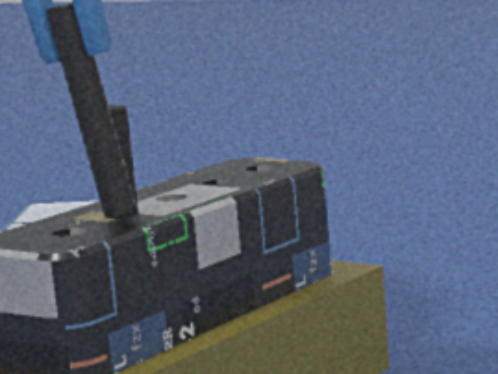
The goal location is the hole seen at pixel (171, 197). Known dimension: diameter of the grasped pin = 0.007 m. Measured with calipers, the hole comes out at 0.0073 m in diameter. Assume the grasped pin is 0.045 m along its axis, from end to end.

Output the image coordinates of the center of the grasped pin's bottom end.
(121, 214)
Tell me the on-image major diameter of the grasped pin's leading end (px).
34
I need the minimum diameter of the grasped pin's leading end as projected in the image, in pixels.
5
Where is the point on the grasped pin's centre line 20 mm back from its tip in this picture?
(95, 122)
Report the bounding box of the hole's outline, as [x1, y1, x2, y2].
[155, 194, 188, 201]
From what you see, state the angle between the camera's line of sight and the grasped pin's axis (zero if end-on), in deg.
82
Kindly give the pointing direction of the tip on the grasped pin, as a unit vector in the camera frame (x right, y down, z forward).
[0.21, 0.95, 0.24]
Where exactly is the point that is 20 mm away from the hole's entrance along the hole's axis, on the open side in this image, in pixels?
(163, 111)
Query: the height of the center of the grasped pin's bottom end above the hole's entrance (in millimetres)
3.1
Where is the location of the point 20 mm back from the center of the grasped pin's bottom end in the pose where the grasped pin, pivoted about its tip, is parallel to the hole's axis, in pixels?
(110, 120)
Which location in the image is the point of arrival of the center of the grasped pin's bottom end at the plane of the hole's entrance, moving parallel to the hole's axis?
(122, 228)
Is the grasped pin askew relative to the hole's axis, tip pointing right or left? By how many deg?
9° right
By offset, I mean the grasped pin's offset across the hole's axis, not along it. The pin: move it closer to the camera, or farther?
Farther
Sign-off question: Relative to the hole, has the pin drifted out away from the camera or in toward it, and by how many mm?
In toward the camera, 26.3 mm
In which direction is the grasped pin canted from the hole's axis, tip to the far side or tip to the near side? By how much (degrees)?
4° to the near side
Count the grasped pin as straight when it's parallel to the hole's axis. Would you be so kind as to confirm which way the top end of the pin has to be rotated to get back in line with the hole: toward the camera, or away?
Toward
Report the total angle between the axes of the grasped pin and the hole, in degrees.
10
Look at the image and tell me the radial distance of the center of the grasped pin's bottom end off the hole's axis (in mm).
28.5
